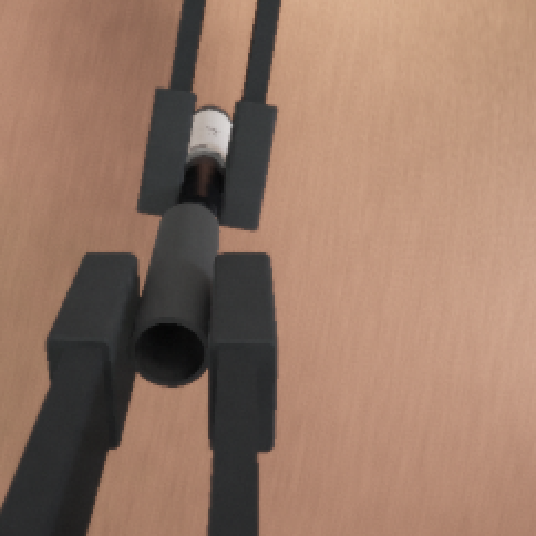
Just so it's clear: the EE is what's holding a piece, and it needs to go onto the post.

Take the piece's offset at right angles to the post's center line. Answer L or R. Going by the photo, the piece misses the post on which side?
L
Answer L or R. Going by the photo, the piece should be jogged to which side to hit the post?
R
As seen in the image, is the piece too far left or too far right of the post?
Too far left
